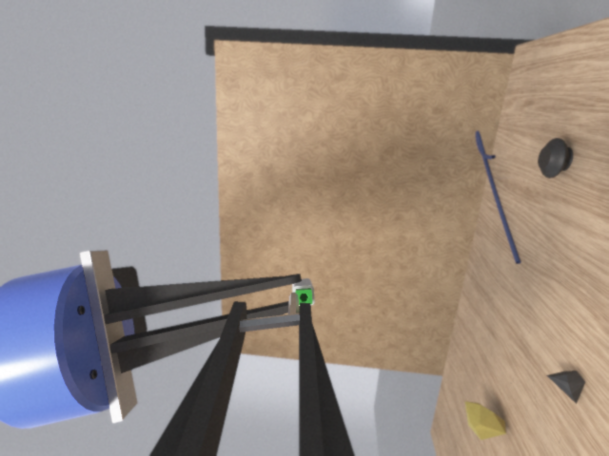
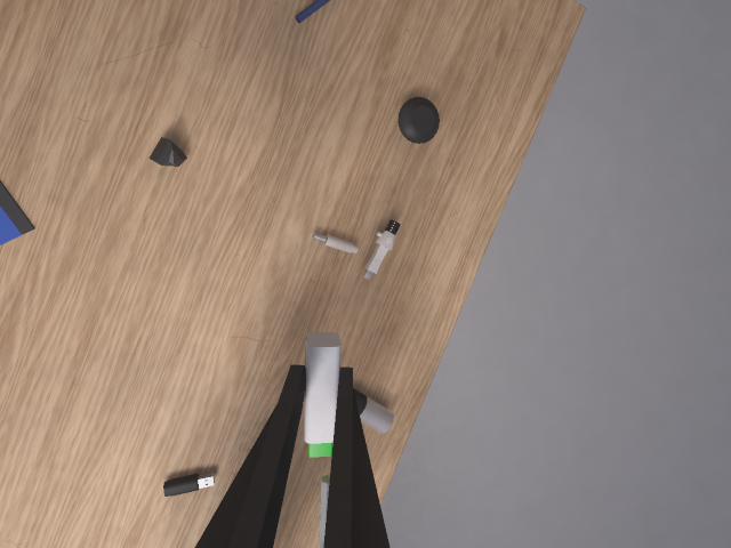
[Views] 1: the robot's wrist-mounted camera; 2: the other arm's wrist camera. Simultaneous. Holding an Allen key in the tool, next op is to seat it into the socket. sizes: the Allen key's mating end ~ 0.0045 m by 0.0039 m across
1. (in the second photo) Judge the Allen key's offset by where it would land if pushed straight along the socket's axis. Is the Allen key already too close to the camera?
Yes
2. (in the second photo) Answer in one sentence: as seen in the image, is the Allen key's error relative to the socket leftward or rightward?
Its error is rightward.
